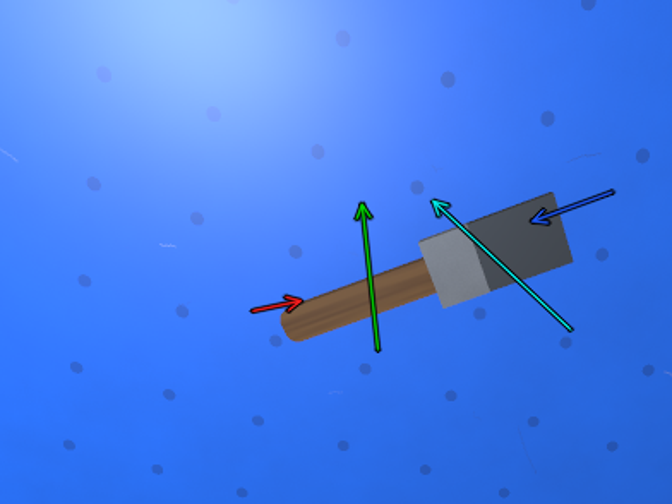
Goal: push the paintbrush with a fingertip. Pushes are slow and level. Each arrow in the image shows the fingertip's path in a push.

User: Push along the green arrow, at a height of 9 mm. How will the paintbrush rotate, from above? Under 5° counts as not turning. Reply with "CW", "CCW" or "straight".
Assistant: CW

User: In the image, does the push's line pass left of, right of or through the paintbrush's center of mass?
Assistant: Left of it

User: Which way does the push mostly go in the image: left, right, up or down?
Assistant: up

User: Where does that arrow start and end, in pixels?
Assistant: From (378, 349) to (362, 204)
